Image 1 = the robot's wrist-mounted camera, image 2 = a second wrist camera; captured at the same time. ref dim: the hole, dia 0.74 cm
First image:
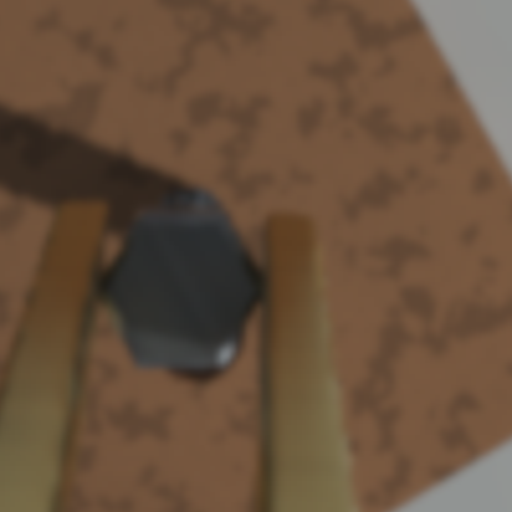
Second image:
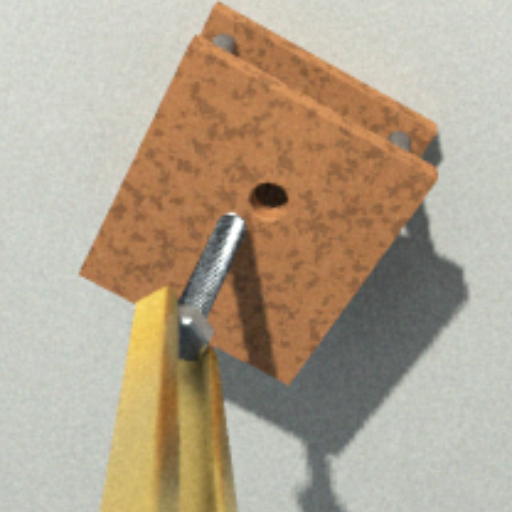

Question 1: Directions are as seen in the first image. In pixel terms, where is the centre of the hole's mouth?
[191, 330]
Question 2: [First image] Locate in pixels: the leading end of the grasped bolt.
[190, 227]
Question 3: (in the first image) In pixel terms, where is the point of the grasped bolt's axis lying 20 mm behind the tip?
[186, 259]
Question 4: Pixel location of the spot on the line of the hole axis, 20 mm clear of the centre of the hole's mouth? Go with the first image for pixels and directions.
[198, 415]
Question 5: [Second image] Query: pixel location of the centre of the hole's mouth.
[268, 202]
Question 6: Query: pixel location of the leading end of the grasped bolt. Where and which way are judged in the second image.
[232, 225]
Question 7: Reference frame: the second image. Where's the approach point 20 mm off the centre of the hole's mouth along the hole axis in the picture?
[253, 252]
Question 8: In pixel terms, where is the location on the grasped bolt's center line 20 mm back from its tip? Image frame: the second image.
[204, 285]
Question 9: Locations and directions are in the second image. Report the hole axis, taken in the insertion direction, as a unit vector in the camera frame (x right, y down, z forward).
[0.21, -0.56, 0.80]
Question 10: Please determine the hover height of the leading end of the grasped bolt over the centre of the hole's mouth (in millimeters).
1.7 mm
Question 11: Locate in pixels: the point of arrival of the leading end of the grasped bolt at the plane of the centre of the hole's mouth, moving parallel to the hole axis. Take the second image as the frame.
[234, 221]
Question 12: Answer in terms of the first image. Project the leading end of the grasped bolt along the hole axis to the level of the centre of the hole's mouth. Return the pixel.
[190, 221]
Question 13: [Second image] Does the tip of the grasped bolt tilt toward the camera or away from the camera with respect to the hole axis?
Toward
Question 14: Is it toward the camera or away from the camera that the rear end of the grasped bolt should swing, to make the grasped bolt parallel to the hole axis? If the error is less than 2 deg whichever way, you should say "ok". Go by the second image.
Toward
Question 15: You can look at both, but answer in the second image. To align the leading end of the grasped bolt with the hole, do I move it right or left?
Right
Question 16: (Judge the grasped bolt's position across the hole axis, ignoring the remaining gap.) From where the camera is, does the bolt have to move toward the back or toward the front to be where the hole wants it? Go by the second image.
front
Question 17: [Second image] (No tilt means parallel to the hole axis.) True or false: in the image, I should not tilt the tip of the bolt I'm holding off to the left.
False
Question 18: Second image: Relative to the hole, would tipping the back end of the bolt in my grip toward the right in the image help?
Yes
